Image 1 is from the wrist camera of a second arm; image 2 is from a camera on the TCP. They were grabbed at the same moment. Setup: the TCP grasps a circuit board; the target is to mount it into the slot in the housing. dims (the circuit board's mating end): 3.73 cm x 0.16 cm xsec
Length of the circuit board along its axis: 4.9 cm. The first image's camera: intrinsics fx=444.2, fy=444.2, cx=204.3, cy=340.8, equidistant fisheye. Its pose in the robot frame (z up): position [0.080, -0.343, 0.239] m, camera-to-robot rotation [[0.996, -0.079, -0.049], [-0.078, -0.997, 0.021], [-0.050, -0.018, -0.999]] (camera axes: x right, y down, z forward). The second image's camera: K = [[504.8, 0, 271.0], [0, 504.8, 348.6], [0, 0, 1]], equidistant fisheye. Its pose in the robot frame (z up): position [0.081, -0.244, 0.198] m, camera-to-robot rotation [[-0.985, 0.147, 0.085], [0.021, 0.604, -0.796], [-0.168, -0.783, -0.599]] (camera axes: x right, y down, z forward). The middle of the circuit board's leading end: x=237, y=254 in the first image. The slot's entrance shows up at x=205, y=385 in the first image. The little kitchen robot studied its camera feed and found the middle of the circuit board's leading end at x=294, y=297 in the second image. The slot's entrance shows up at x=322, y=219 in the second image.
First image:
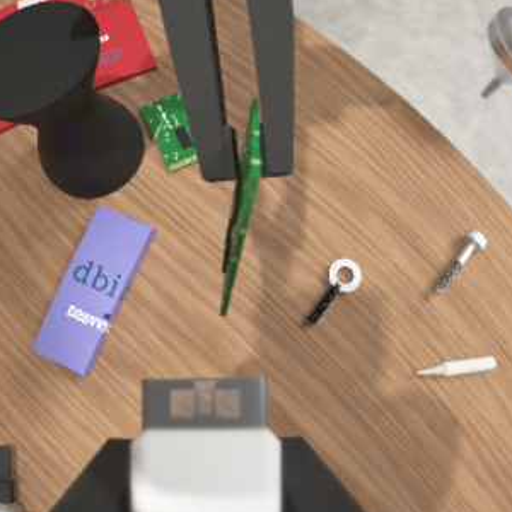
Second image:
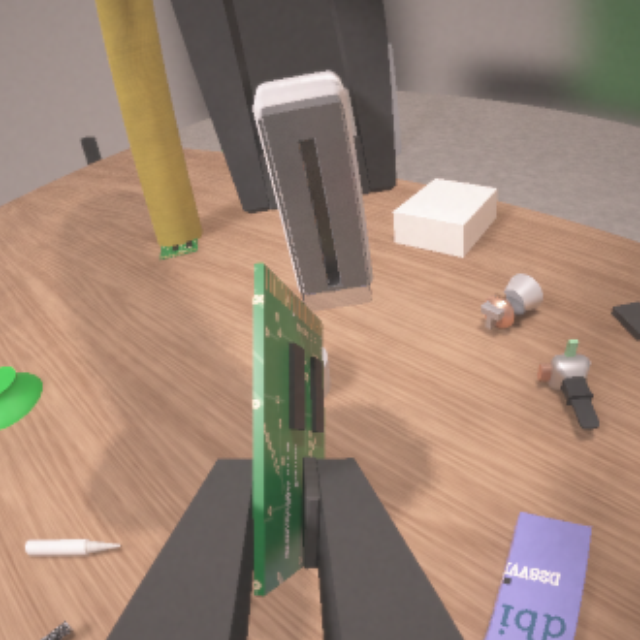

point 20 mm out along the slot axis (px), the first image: x=204, y=285
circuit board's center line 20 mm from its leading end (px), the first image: x=240, y=204
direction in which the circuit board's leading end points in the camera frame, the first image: [-0.10, 0.75, -0.66]
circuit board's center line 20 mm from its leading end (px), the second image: x=295, y=405
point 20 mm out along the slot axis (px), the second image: x=328, y=270
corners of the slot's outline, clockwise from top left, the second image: x=298, y=142, x=313, y=139, x=341, y=284, x=328, y=286
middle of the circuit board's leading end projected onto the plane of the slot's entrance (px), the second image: x=292, y=224
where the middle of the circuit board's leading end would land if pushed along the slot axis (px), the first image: x=240, y=385
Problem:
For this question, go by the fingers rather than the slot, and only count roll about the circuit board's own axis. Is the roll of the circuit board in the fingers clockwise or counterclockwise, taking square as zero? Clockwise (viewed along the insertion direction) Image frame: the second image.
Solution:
counterclockwise
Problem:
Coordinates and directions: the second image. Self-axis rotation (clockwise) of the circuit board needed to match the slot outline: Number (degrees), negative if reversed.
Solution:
6
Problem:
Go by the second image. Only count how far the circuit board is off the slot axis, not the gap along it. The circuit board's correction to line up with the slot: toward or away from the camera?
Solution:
Toward
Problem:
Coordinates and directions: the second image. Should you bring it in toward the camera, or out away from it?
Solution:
In toward the camera
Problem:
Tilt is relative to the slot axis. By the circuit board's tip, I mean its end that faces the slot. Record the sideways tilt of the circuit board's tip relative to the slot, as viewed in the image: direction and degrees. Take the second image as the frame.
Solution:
Right, 2°
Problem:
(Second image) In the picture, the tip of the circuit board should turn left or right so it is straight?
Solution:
left
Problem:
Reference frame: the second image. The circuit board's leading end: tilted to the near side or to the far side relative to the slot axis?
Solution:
near side
